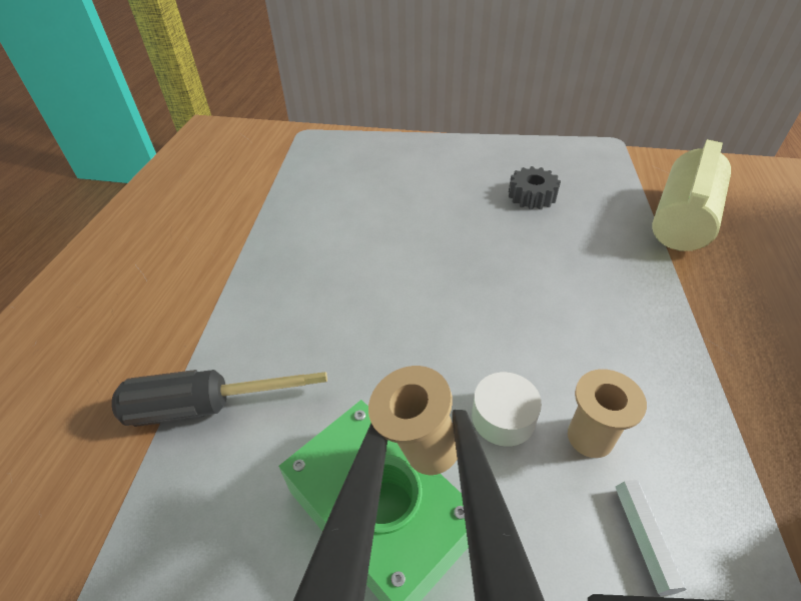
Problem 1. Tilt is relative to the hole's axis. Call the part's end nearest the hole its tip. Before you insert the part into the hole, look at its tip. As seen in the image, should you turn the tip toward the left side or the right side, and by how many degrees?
The left side, 15 degrees
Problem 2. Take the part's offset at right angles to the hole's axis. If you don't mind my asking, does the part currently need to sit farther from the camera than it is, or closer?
closer
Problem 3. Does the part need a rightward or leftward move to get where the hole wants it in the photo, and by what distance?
Leftward, 18.3 mm
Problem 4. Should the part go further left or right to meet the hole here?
left
